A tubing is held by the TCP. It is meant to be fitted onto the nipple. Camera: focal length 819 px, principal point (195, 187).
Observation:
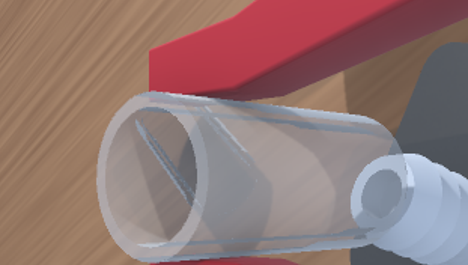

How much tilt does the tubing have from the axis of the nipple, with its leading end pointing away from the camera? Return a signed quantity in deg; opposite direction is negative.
13

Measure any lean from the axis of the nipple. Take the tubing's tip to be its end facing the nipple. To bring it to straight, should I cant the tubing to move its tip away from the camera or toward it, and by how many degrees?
Tip toward the camera, 13°

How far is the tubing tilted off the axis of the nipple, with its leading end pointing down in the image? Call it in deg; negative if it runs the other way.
-13

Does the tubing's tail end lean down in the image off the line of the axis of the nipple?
yes

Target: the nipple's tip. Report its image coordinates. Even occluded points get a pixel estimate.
(381, 193)

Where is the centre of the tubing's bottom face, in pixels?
(350, 181)

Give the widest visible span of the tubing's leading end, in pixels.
132

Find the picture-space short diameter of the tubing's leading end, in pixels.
109

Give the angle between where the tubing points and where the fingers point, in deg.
90

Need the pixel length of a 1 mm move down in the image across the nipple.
5.9

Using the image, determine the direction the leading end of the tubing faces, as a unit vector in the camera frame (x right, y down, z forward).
[0.72, 0.01, 0.69]

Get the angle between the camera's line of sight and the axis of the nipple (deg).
44

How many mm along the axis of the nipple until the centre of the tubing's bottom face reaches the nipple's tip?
8 mm

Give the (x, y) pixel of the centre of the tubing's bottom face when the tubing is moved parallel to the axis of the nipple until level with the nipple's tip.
(381, 194)
